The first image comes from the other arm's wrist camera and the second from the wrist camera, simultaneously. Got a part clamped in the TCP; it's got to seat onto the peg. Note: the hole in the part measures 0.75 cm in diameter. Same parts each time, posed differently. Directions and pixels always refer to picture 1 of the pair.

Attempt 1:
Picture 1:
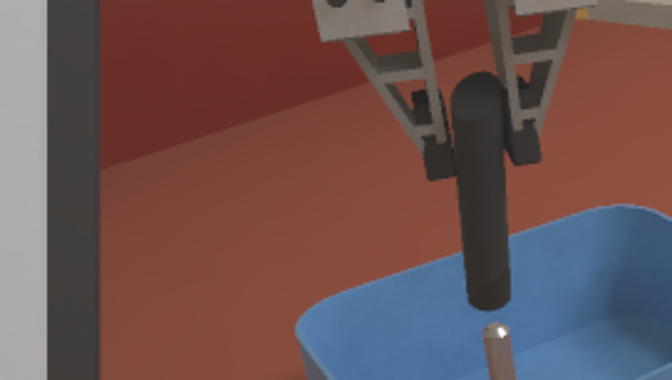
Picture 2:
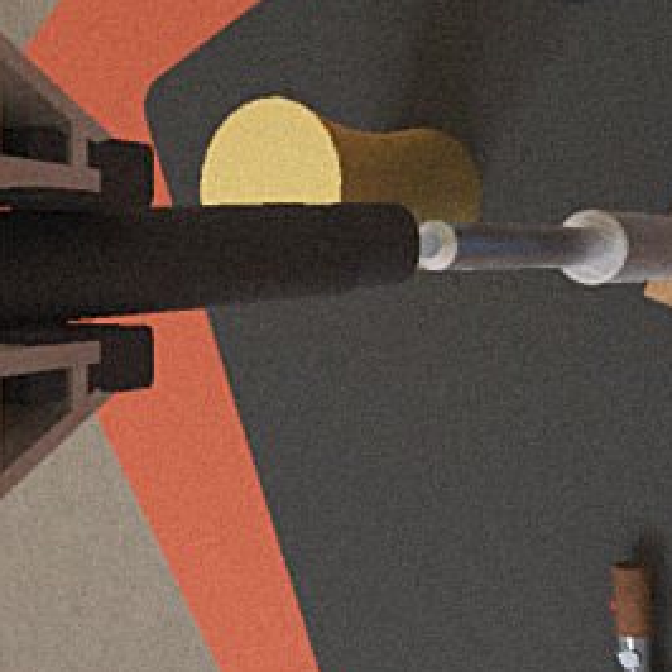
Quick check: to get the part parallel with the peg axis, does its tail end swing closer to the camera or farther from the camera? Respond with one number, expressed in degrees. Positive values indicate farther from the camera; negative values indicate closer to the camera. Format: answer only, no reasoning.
17
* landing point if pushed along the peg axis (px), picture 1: (494, 326)

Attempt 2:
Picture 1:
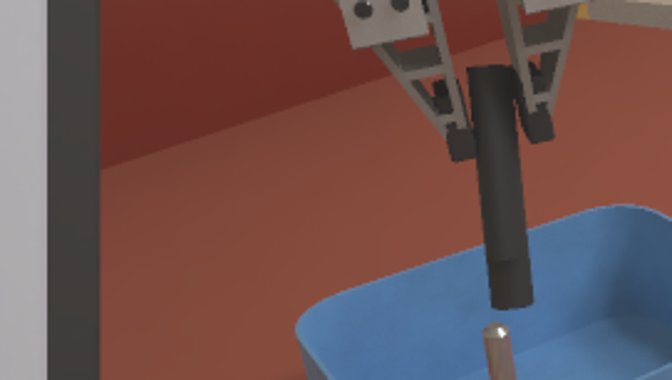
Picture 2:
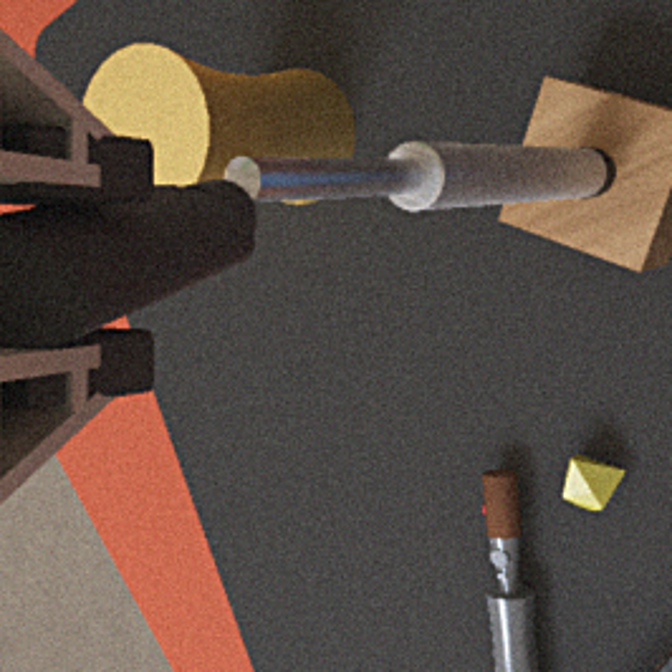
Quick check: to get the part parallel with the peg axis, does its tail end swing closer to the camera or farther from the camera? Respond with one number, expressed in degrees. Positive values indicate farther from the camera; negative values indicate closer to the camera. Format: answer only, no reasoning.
-18
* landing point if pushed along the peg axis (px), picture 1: (515, 320)

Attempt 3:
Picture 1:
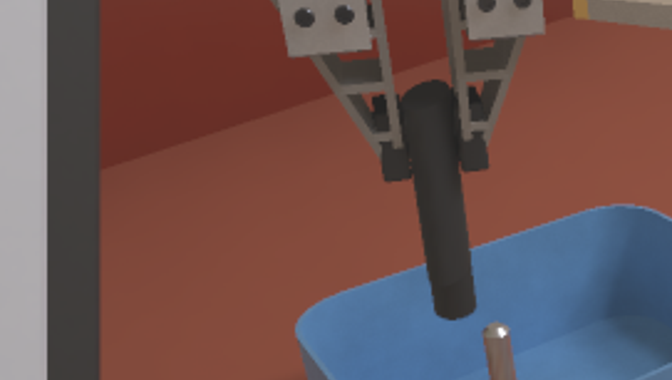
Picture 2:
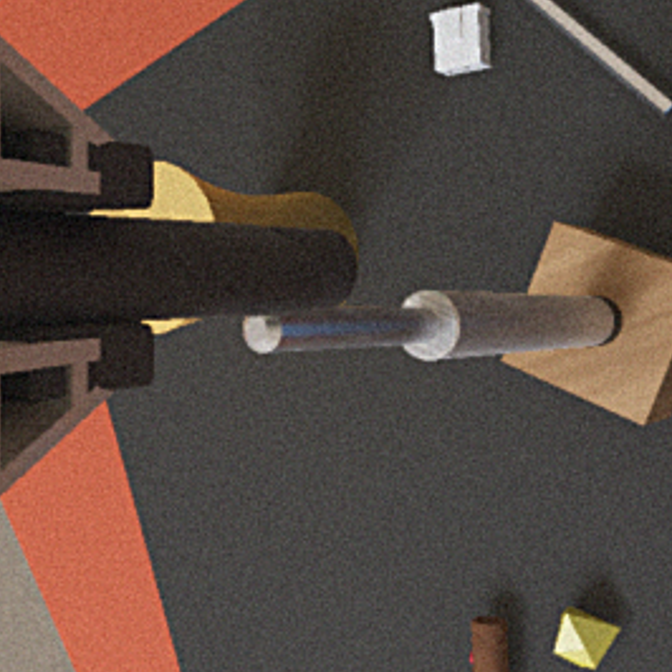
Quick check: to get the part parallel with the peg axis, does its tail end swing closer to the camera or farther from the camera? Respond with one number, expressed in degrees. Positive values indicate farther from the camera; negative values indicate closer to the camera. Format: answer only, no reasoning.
5
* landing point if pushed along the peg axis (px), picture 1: (456, 310)

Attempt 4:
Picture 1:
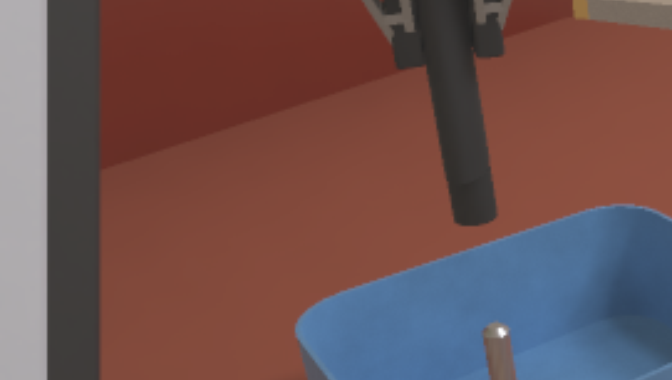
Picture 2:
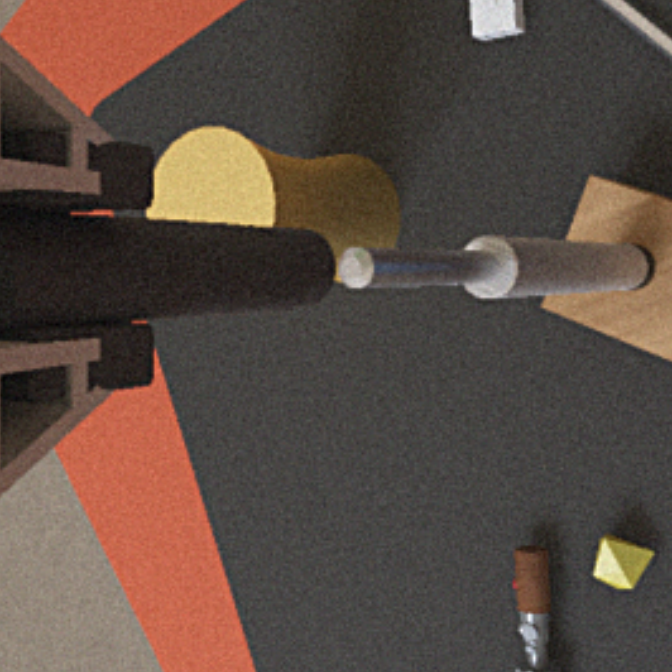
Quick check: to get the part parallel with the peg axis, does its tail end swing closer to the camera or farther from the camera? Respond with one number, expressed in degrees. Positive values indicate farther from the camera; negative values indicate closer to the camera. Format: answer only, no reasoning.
0
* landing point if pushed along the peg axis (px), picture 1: (490, 310)

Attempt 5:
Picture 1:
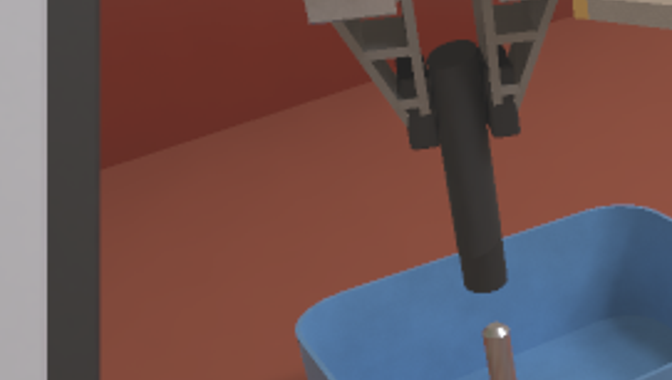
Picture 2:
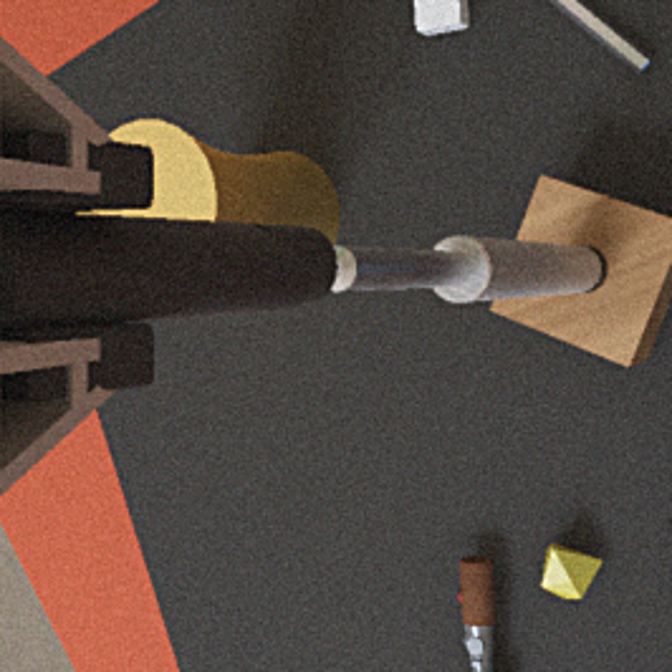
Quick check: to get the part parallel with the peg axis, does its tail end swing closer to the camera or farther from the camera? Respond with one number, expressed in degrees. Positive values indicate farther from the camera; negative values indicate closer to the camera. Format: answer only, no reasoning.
5
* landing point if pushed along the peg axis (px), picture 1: (492, 322)

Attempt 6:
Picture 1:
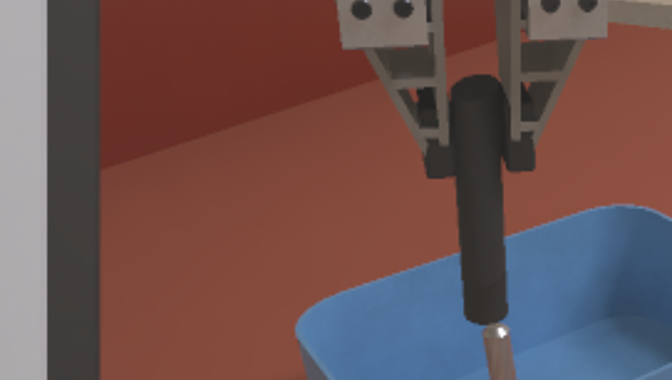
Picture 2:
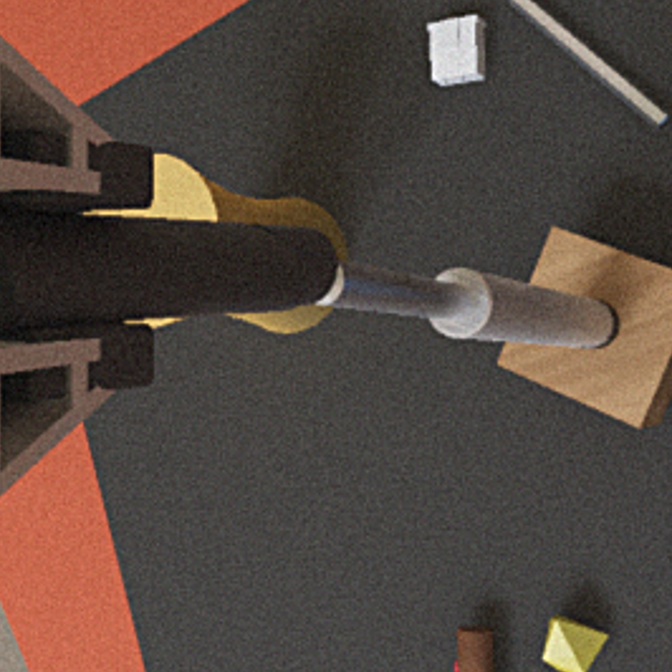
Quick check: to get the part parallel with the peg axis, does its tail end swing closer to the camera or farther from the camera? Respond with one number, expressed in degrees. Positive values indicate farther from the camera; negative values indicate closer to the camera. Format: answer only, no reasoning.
4
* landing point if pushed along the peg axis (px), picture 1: (488, 326)
